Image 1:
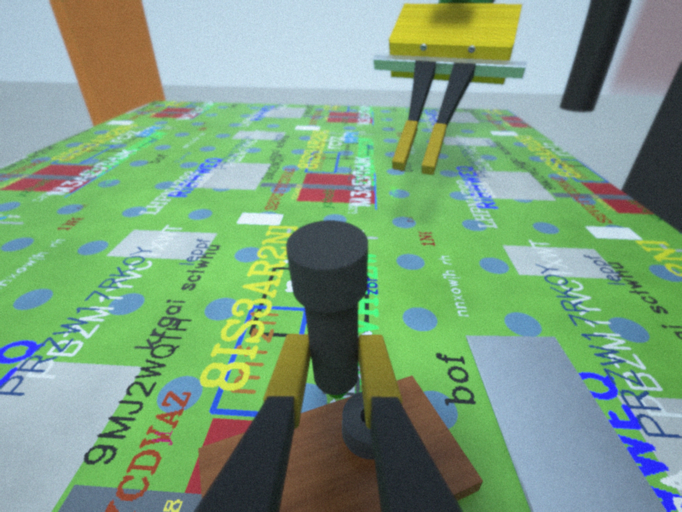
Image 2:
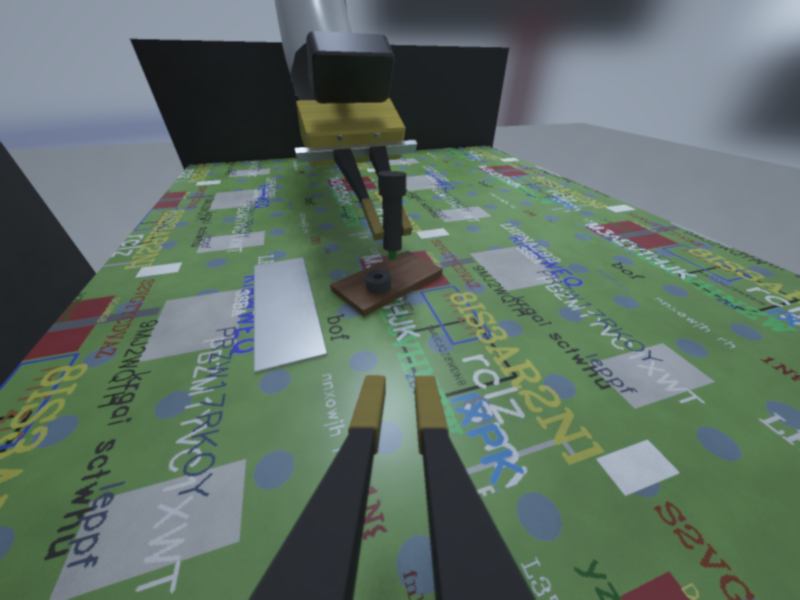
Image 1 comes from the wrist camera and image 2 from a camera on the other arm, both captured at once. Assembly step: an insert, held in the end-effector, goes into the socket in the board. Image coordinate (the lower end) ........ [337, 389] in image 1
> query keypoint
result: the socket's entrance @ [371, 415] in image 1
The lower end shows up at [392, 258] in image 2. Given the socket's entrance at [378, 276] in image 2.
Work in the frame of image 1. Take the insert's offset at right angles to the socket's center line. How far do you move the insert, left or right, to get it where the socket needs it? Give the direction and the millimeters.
12.9 mm right
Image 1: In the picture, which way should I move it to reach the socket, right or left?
right
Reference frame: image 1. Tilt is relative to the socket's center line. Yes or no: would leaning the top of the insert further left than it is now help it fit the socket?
no
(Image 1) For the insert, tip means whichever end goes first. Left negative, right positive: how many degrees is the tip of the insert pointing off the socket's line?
2°
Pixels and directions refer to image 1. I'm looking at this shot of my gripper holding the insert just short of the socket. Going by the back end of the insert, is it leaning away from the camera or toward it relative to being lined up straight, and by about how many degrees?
Toward the camera, 5°
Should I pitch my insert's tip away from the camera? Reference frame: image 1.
No.
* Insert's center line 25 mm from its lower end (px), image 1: [334, 345]
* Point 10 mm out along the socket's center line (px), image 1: [372, 399]
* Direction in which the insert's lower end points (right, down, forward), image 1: [0.03, 0.78, 0.62]
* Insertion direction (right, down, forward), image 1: [-0.01, 0.83, 0.56]
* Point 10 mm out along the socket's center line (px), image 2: [377, 266]
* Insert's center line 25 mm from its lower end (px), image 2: [392, 228]
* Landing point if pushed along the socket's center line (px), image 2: [392, 273]
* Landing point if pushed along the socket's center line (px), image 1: [337, 414]
